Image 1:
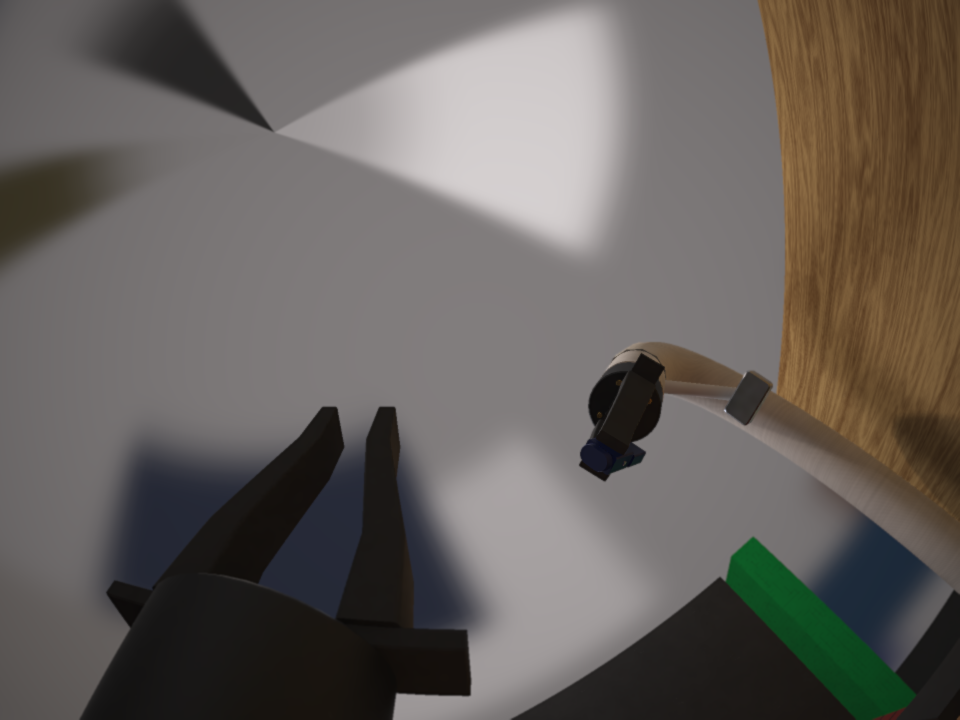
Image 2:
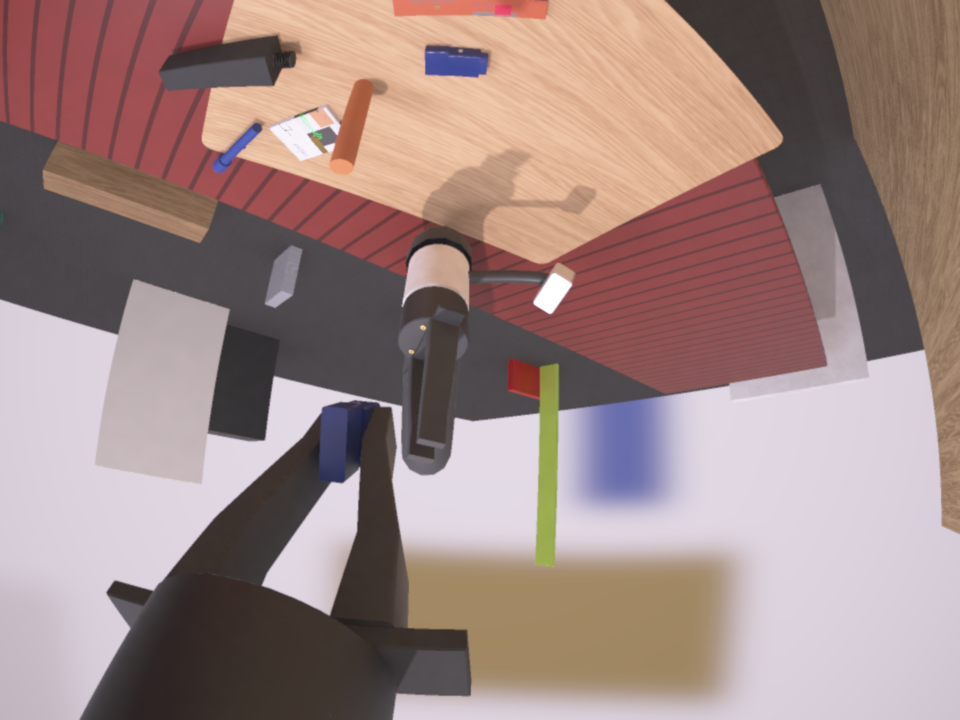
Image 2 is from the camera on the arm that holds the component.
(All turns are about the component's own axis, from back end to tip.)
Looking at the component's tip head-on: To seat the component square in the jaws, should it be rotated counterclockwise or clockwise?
Clockwise
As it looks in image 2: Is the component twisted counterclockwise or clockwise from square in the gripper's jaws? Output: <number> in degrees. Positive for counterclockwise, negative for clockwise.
-5.7
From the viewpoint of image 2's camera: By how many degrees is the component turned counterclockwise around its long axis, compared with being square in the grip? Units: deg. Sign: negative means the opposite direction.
-5.7
